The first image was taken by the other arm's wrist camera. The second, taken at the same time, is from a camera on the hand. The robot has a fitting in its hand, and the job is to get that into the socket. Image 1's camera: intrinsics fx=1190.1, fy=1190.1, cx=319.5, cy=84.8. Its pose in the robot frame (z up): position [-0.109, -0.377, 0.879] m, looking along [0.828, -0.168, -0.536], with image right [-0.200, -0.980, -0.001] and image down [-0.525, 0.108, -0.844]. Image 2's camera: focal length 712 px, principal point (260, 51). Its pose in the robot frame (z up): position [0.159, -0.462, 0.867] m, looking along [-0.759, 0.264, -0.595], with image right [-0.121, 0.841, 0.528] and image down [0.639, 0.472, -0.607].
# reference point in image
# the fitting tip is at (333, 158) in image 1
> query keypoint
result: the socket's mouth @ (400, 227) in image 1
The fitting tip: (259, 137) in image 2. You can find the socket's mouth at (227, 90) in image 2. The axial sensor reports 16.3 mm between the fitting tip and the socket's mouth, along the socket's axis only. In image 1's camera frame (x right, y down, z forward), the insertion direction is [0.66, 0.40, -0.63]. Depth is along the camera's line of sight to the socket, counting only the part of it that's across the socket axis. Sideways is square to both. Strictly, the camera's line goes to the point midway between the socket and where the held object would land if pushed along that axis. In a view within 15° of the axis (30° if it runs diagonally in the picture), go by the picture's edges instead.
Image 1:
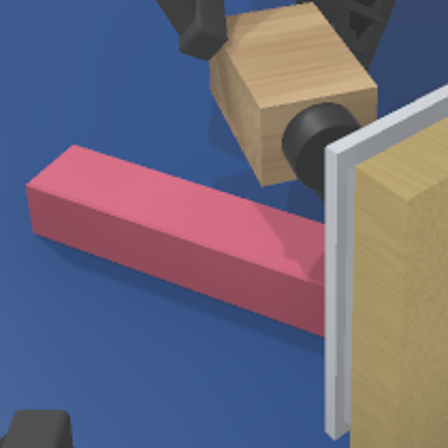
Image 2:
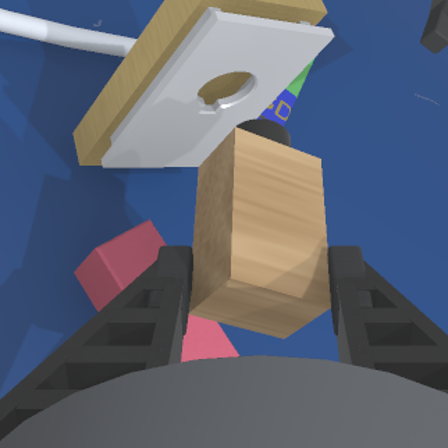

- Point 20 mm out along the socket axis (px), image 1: (318, 172)
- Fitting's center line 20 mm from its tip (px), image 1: (294, 98)
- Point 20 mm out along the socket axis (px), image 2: (253, 163)
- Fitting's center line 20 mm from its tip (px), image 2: (259, 215)
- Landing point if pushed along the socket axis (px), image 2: (237, 78)
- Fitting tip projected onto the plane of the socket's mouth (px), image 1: (401, 203)
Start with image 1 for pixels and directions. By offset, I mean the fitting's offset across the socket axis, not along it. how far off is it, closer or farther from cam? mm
closer, 4 mm
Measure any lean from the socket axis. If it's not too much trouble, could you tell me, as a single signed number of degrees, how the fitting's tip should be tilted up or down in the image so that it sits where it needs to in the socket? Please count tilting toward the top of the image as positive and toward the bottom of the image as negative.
+15°
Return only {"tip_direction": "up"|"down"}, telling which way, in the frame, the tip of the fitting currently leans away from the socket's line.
{"tip_direction": "down"}
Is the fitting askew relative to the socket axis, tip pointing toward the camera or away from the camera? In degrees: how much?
Toward, 15°
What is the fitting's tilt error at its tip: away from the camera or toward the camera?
The tip is off by 15° toward the camera.
